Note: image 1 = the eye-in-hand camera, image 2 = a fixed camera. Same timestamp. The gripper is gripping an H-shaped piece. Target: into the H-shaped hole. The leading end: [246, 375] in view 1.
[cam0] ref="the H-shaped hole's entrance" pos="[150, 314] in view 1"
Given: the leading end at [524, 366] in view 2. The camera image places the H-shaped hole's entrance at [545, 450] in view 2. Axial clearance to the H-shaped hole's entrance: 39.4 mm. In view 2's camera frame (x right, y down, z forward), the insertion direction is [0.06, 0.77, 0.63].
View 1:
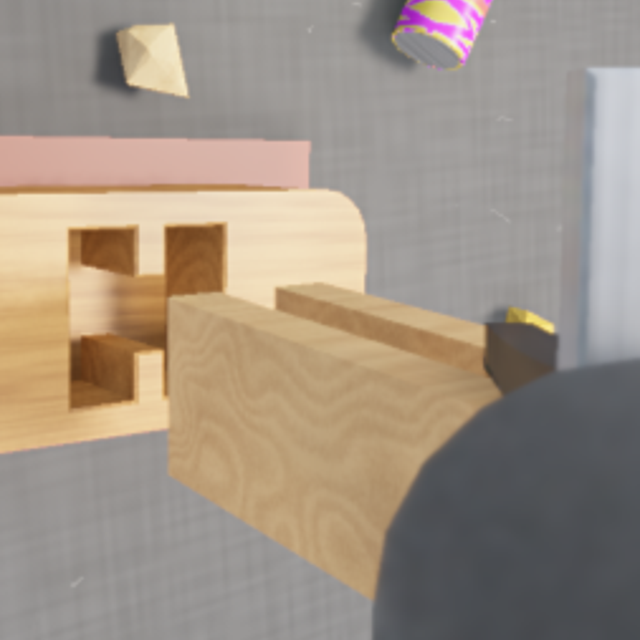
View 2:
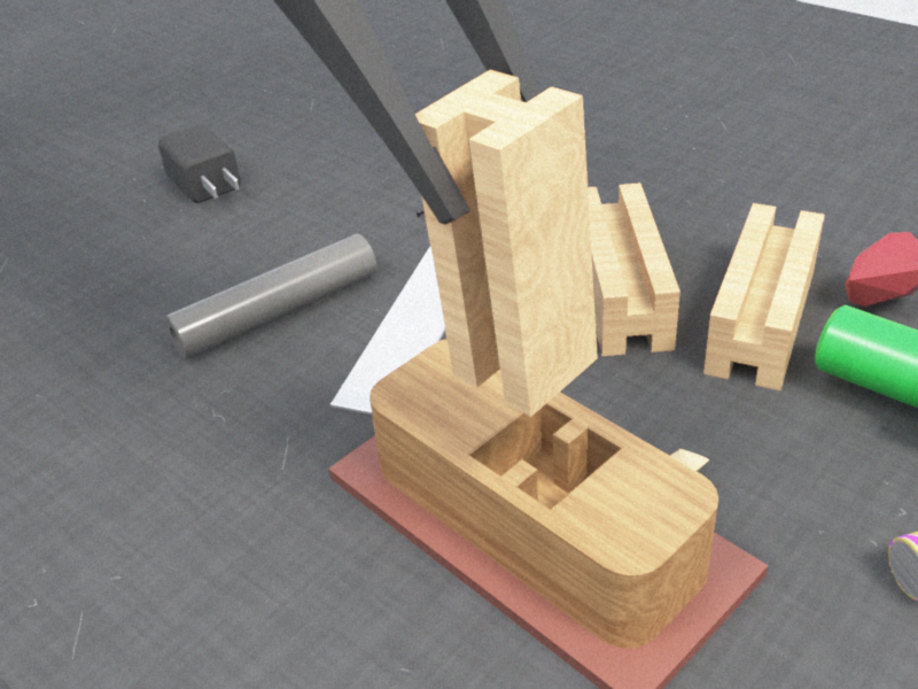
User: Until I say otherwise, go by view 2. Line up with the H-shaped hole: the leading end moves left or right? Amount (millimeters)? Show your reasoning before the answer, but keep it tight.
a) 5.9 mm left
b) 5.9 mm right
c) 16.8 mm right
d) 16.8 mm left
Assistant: Leading end at [524, 366], H-shaped hole at [545, 450]
Gap along the axis ≈ 39.4 mm
Pushed straight in, it lands at [527, 456]
Its miss has a component of 17.6 px left
Scale that way ≈ 3.0 px/mm
Offset = 17.6 / 3.0 = 5.9 mm
Final answer: b
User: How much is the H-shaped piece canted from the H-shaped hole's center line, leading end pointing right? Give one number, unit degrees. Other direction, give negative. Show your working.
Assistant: Leading end at [524, 366]
50 mm back along its center line: [509, 231]
If it were straight, that would be at [520, 230]
The difference has a component of 11.4 px left
At about 3.6 px/mm, that's 11.4 / 3.6 = 3.2 mm
Its tail end leans asin(3.2 / 50) = 4° that way, so its leading end points right
Final answer: 4
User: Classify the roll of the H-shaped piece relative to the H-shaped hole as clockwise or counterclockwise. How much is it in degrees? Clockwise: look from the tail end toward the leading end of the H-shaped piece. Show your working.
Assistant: Across its leading end, its midline runs from [487, 348] to [564, 386]
Matched to the H-shaped hole, that would run from [488, 347] to [563, 387]
So it's rolled about 2° counterclockwise
Final answer: 2° counterclockwise
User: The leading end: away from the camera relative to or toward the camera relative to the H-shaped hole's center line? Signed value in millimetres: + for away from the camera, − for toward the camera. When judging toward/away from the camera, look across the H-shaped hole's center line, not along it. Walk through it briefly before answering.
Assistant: View 2: leading end at [524, 366], H-shaped hole at [545, 450]
View 1: leading end at [246, 375], H-shaped hole at [150, 314]
Let g be the gap along the axis, d the offset away from view 2's camera, and s the offset to the right in view 2
s ≈ -5.9 mm
In view 2 it looks 25.6 mm out along the axis: 0.7 g + 0.71 d + 0.01 s = 25.6
In view 1 it looks 19.3 mm out along the axis: 0.51 g - 0.74 d + 0.43 s = 19.3
Solving: g = 39.2 mm, d = -2.5 mm
Final answer: -2.5
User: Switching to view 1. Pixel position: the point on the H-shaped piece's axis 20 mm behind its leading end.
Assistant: [309, 402]
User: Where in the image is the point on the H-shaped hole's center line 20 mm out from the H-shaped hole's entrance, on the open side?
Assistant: [202, 327]
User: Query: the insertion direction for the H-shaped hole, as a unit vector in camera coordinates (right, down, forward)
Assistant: [-0.58, -0.12, 0.80]
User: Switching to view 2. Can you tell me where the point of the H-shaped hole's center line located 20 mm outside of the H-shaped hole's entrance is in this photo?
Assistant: [544, 406]
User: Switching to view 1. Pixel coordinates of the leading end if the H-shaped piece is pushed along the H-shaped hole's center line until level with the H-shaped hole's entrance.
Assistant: [139, 343]
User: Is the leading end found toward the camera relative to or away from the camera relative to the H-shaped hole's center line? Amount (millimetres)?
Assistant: 0.6 mm toward
